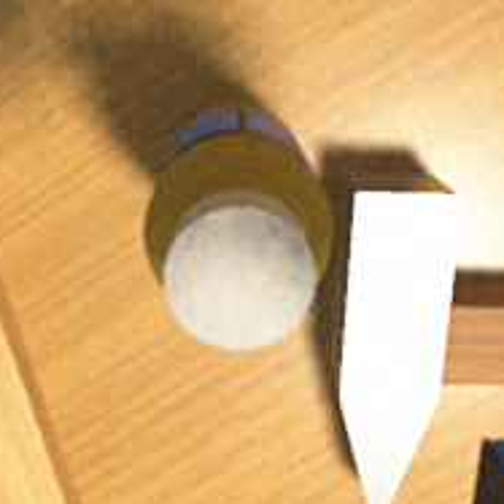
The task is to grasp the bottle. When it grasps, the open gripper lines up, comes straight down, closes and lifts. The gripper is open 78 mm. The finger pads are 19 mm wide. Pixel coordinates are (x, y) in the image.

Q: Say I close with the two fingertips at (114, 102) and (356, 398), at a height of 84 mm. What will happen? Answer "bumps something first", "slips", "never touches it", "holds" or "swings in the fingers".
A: holds
